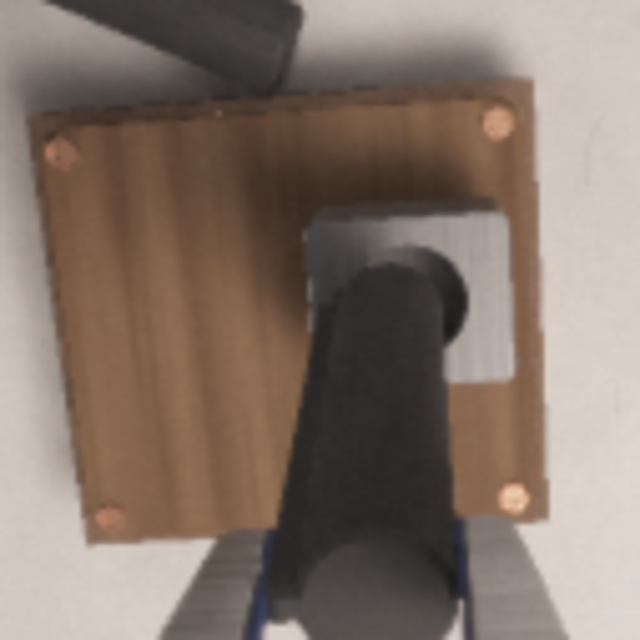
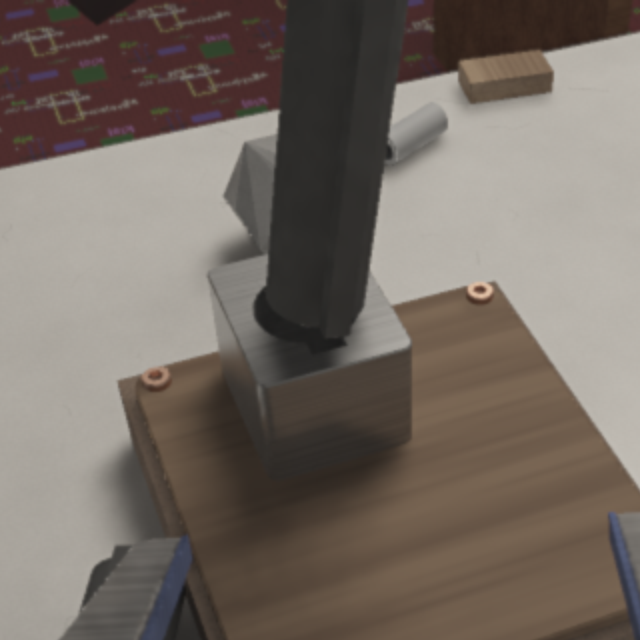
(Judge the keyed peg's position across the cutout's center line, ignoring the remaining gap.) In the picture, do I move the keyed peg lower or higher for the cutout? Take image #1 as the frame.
Move it higher in the picture.
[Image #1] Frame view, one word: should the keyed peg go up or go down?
up
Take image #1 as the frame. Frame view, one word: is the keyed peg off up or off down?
down
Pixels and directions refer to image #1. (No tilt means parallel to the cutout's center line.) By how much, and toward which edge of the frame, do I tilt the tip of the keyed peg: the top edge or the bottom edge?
9° toward the bottom edge
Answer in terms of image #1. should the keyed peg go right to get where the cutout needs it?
yes
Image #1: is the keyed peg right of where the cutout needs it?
no
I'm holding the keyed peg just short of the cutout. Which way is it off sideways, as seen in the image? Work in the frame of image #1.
Left.
